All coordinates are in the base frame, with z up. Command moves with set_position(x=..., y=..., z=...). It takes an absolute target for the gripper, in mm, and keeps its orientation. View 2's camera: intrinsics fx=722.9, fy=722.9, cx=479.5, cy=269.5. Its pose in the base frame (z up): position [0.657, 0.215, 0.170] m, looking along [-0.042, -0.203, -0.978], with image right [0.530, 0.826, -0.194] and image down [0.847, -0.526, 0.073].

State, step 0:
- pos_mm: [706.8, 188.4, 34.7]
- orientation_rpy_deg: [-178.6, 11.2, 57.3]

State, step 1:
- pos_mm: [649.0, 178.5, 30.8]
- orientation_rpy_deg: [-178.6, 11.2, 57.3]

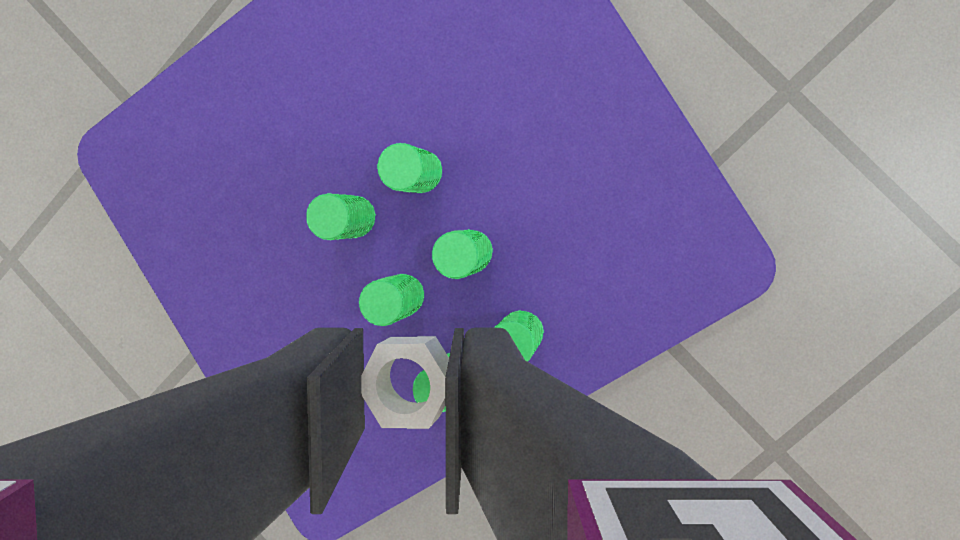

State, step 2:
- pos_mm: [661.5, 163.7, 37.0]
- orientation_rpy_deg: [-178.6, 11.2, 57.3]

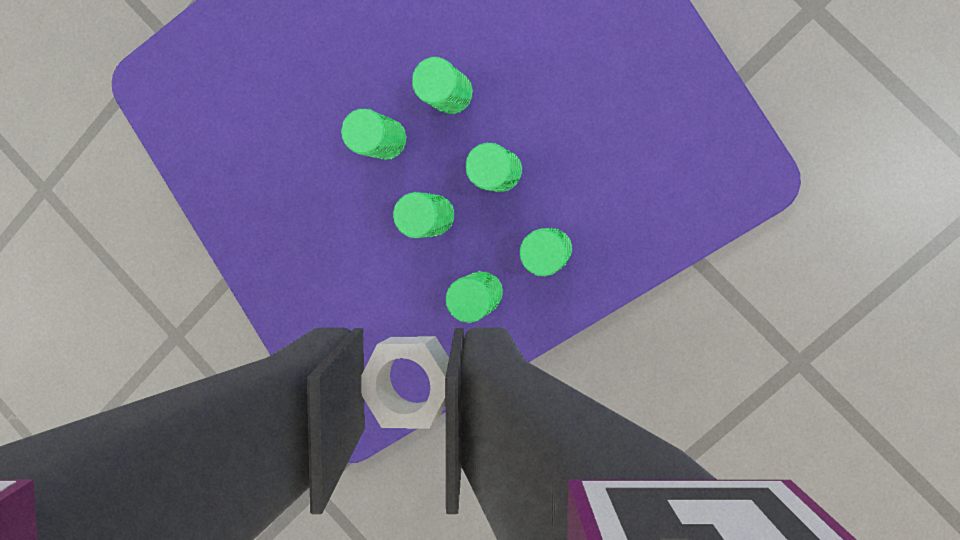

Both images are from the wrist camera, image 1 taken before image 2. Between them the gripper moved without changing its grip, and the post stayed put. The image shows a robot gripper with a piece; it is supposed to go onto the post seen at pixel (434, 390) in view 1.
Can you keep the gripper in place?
set_position(x=661.5, y=163.7, z=37.0)
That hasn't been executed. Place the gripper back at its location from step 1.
set_position(x=649.0, y=178.5, z=30.8)
